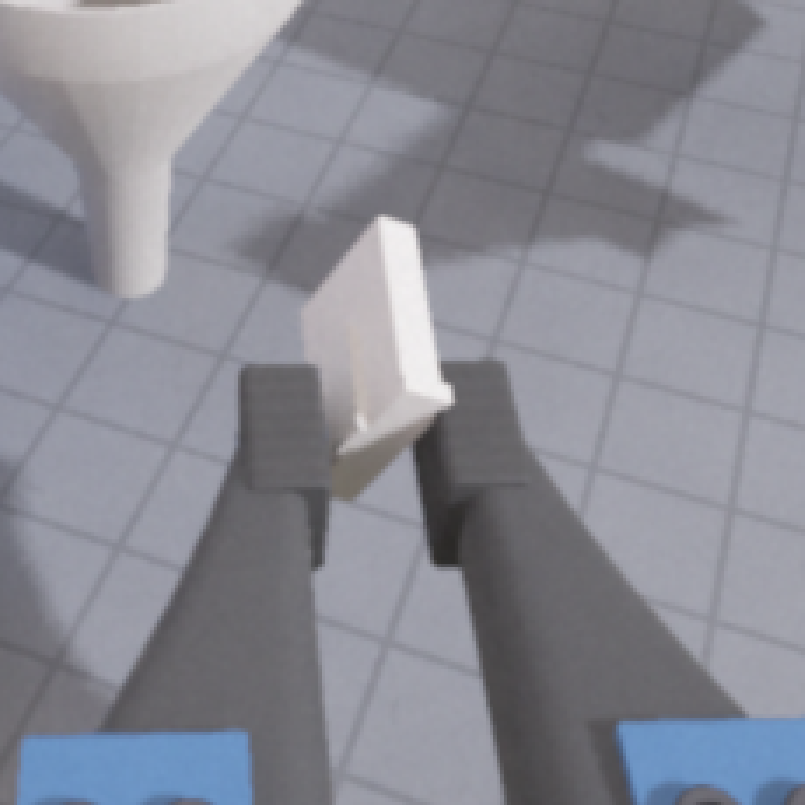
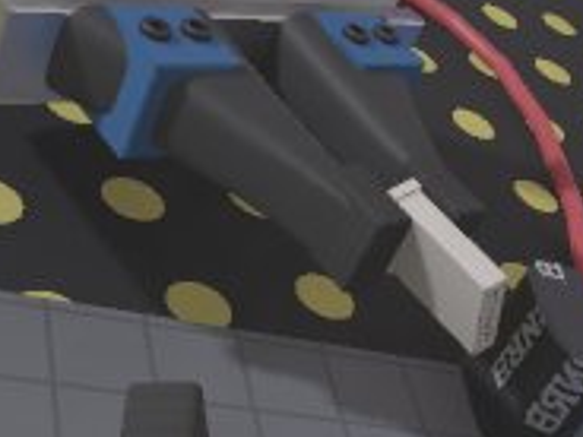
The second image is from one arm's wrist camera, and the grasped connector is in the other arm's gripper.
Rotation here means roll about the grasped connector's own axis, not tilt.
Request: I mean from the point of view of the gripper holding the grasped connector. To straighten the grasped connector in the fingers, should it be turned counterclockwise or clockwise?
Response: counterclockwise
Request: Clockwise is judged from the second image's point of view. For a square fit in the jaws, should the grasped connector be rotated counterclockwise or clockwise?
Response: clockwise
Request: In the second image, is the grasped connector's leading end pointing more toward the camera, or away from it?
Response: toward
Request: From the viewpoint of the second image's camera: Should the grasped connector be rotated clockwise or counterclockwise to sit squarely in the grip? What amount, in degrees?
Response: 26° clockwise
